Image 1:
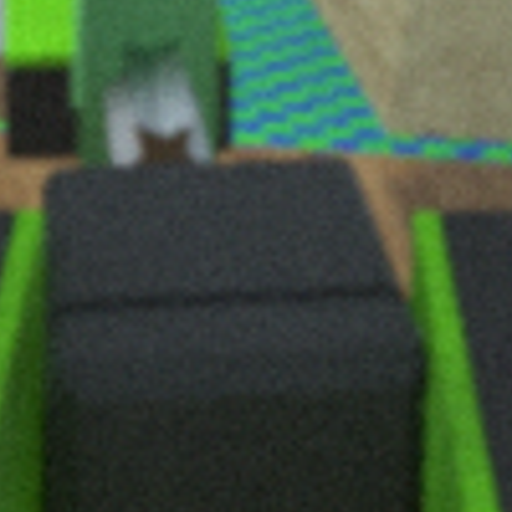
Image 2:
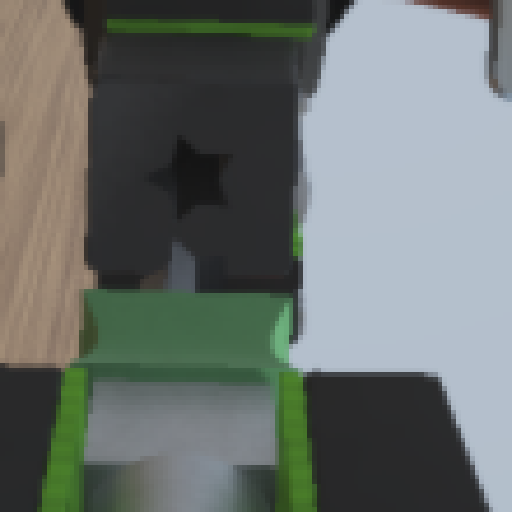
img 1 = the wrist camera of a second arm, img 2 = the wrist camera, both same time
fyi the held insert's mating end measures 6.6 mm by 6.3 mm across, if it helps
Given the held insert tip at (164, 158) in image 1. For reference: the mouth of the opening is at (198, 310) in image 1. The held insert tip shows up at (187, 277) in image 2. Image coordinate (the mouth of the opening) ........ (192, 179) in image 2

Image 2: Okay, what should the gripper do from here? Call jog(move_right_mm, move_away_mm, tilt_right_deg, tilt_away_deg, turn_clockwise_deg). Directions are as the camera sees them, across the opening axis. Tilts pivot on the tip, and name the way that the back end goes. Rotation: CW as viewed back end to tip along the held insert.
jog(0.1, -0.3, 0, 0, 0)
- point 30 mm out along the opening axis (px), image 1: (161, 113)
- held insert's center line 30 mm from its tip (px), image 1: (137, 11)
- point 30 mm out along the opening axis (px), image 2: (186, 313)
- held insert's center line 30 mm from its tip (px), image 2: (180, 462)
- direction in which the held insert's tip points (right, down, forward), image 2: [-0.06, -0.16, 0.99]
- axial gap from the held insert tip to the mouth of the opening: 22.2 mm
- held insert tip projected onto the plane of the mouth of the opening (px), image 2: (191, 182)
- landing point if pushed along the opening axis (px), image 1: (192, 311)
